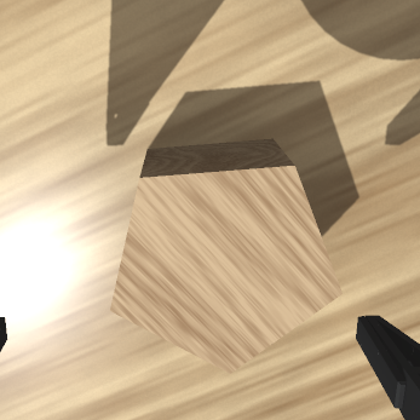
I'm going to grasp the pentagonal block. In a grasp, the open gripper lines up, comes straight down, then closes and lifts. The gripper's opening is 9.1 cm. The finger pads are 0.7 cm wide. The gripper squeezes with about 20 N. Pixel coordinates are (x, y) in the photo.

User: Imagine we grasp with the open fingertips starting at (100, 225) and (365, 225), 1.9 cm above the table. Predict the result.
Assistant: It's held firmly, and lifts cleanly.
